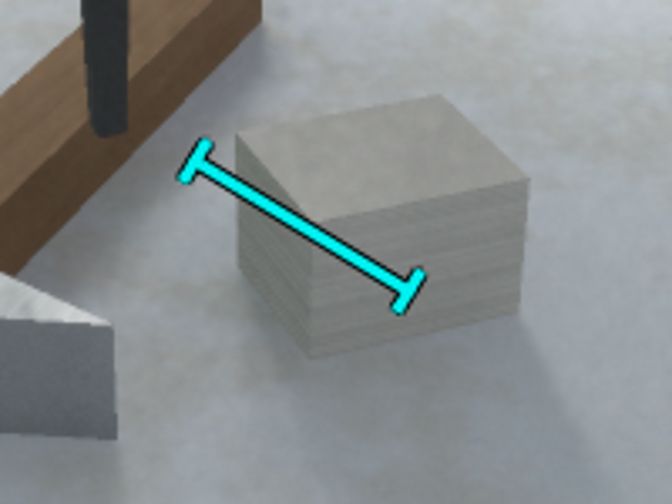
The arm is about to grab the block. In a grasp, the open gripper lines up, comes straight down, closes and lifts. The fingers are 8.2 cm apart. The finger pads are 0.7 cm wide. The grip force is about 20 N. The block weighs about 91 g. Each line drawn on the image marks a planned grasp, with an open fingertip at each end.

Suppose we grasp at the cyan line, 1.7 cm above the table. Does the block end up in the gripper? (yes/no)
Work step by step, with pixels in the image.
Open fingertips: (195, 161) and (408, 291)
Way in: clear.
The fingers overlap it by 2.1 cm from their tips.
Width at the pads: 5.2 cm
Once gripped, the pads press on it about 15° from head-on.
Weight: about 91 g
Center of mass: (377, 223), 1.3 cm horizontally from the middle of where it's gripped
The pads can hold that.
Answer: yes
